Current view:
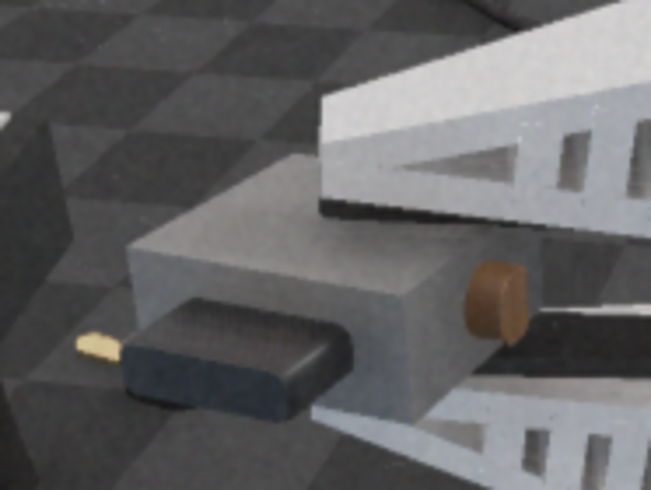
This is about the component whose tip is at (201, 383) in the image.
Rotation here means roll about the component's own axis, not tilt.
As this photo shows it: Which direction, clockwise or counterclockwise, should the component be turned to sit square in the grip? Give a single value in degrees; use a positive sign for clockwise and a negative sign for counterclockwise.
11
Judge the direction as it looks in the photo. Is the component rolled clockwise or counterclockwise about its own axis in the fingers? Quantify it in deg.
counterclockwise, 11 degrees
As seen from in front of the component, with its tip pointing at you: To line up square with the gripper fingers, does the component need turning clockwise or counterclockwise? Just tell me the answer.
clockwise
